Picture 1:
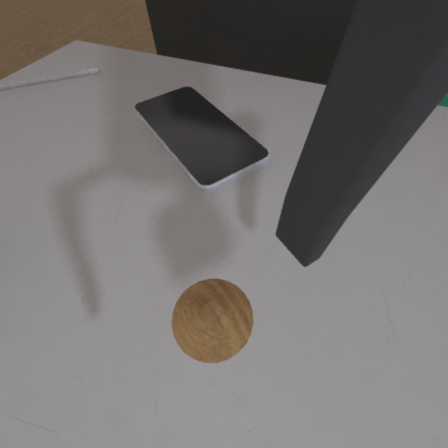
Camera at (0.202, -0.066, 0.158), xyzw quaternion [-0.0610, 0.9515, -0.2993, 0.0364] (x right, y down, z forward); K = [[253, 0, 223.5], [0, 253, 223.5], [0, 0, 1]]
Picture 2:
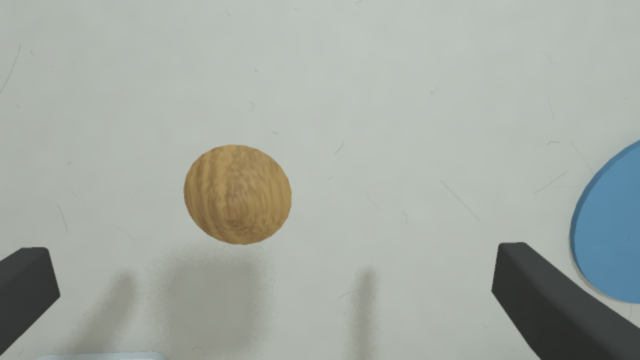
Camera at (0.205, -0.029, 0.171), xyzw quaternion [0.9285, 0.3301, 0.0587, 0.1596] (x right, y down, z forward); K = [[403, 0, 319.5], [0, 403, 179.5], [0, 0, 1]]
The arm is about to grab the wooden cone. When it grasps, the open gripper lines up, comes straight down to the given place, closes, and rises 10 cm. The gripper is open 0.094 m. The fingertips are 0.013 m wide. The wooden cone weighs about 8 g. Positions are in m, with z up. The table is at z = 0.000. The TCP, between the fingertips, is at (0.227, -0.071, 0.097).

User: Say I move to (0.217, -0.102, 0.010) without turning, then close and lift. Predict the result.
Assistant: It slips out of the fingers as they lift.

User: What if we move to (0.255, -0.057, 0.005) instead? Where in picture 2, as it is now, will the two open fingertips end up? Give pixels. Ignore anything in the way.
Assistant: (258, 170) and (475, 168)

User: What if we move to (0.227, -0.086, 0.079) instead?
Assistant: (69, 274) and (425, 271)
